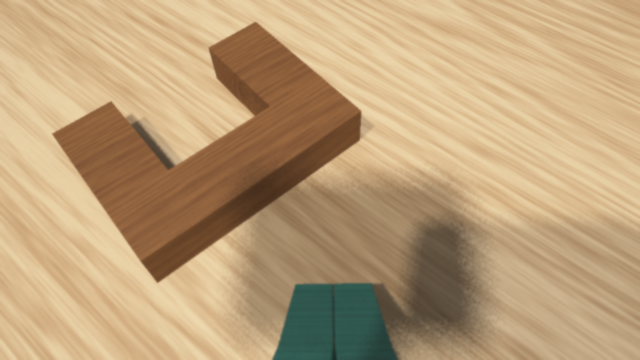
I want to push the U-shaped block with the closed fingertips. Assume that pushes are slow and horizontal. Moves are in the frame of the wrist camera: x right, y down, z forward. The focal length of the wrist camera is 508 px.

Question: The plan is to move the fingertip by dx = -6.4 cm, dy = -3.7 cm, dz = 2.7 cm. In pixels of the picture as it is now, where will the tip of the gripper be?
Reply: (124, 164)

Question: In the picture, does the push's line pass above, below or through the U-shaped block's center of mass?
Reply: Below it

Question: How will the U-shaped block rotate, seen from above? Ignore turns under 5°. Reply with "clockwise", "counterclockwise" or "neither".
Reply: clockwise
